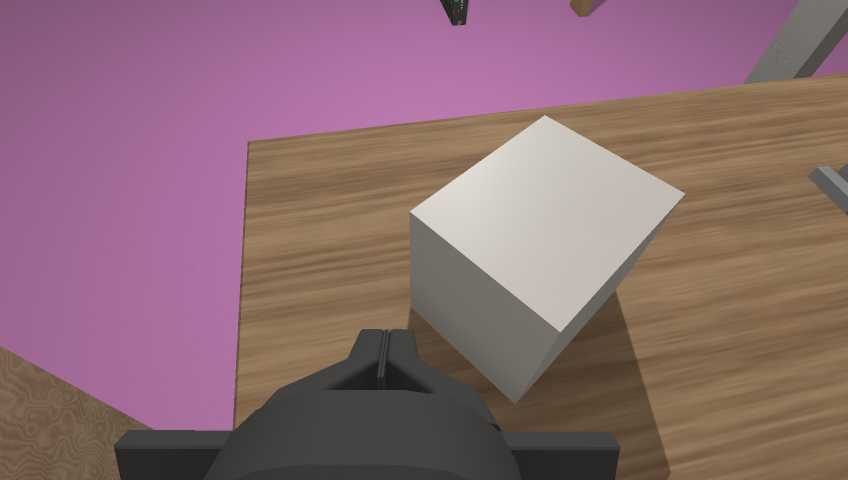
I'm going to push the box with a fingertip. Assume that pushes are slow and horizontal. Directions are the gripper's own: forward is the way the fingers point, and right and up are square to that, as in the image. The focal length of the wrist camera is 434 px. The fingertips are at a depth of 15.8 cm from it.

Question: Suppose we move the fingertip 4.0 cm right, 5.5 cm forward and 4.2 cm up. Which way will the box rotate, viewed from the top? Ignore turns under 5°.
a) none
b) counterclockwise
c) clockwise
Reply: c

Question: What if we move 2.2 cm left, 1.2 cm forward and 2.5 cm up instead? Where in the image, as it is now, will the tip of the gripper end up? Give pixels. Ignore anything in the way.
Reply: (329, 278)

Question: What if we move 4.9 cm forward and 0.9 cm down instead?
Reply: (394, 317)
